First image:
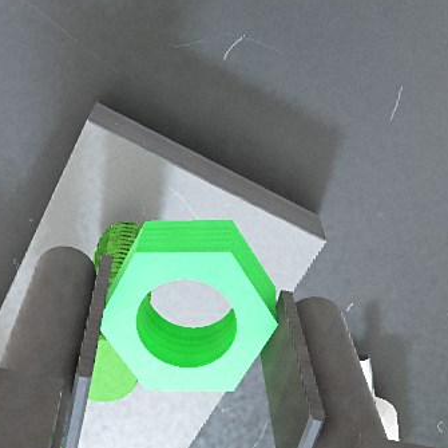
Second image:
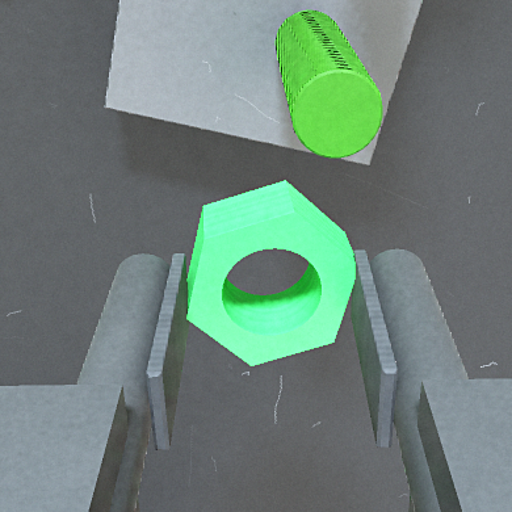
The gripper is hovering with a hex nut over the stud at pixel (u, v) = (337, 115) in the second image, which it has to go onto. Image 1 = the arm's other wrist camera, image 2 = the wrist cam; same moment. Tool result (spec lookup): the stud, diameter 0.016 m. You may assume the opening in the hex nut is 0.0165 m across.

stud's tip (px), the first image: (100, 371)
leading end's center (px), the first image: (191, 287)
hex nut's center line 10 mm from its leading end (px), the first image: (187, 314)
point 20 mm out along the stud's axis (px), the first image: (86, 435)
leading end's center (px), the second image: (265, 255)
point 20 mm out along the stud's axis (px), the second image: (354, 156)
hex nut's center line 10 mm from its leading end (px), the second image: (269, 282)
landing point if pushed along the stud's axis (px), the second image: (264, 246)
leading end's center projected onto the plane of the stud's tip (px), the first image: (192, 277)
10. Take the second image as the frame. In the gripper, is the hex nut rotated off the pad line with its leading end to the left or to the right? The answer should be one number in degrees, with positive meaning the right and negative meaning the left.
-5
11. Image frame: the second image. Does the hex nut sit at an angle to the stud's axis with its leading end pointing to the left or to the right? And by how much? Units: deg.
left, 3 degrees
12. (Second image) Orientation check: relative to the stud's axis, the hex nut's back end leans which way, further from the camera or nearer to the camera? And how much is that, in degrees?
further, 1 degree
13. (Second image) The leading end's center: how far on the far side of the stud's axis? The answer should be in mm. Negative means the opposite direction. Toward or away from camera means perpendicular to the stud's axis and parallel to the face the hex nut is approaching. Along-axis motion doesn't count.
+21.2
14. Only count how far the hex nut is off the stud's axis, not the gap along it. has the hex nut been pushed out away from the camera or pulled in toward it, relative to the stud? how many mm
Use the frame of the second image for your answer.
pushed out away from the camera, 21.2 mm
